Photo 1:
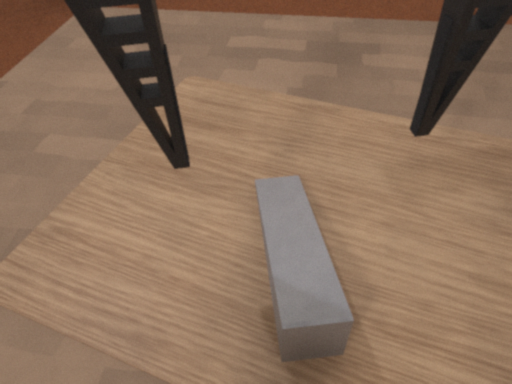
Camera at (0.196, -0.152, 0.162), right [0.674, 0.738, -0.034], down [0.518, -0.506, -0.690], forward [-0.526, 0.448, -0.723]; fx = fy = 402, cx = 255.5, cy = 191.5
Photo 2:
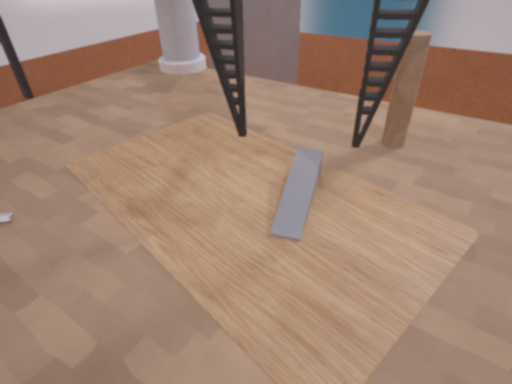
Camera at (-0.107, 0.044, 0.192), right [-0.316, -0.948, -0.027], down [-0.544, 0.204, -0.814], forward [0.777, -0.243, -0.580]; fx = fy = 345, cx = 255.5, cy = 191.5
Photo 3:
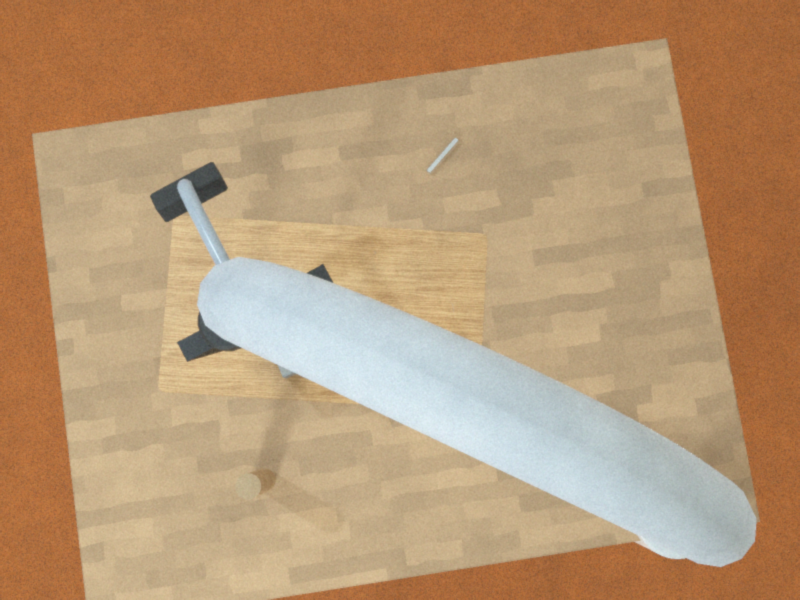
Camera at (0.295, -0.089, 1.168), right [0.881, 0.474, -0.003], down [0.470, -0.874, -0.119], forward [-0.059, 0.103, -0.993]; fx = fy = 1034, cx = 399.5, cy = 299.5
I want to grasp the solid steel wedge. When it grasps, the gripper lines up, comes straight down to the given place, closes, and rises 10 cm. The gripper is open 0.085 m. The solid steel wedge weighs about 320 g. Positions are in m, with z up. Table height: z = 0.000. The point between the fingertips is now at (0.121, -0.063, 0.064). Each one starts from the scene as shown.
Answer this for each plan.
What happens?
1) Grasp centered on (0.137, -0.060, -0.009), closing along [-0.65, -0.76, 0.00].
A finger hits the table on the way in.
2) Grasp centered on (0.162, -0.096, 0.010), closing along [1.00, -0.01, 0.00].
It slips out as the fingers close.
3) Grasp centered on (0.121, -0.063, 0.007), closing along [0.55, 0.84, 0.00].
It's held firmly, and lifts cleanly.
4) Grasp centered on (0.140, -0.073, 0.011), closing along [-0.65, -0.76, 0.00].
It's held firmly, and lifts cleanly.
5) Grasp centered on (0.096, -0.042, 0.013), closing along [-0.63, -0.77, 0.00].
The fingers miss it, and close on air.
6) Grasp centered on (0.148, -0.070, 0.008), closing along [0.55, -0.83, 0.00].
It slips out as the fingers close.
